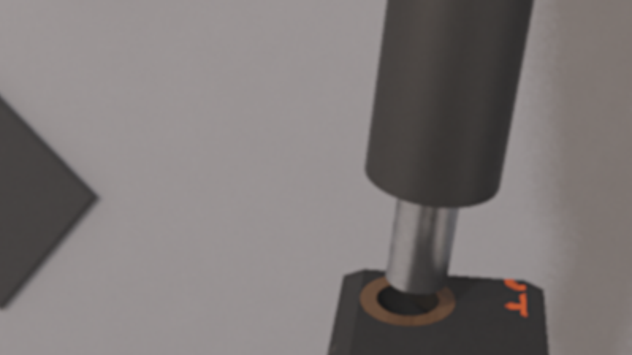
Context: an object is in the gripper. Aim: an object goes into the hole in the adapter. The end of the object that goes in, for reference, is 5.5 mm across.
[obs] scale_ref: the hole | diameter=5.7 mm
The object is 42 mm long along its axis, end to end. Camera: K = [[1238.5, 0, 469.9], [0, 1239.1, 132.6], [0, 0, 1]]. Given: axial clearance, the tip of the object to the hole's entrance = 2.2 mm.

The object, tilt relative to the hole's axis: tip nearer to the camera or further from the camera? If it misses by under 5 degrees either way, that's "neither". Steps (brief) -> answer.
If it were straight, the object would be seen about 59° from end-on
It's seen about 59° from end-on
Its rear end leans 59 - 59 = 0°
Answer: neither
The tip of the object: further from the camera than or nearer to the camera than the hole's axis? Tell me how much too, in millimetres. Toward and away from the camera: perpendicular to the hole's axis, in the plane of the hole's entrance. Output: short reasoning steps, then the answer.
Tip at (415, 285), hole at (407, 299)
Gap along the axis ≈ 2.2 mm
Pushed straight in, it lands at (413, 306)
Its miss has a component of 6.8 px nearer to the camera
Scale that way ≈ 5.95 px/mm
Offset = 6.8 / 5.95 = 1.1 mm
Answer: Nearer, 1.1 mm
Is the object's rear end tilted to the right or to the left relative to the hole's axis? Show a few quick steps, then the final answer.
Tip at (415, 285)
20 mm back along its center line: (448, 78)
If it were straight, that would be at (428, 76)
The difference has a component of 19.2 px to the right
At about 12.16 px/mm, that's 19.2 / 12.16 = 1.6 mm
Its rear end leans asin(1.6 / 20) = 5° that way, so its tip points to the left
Answer: Right
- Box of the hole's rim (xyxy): [376, 282, 439, 316]
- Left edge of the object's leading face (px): (393, 282)
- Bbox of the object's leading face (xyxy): [393, 273, 436, 297]
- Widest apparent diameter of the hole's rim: 63 px
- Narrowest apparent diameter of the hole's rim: 34 px
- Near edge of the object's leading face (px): (414, 296)
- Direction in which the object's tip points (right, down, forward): [-0.15, 0.90, 0.41]
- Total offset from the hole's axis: 1.3 mm
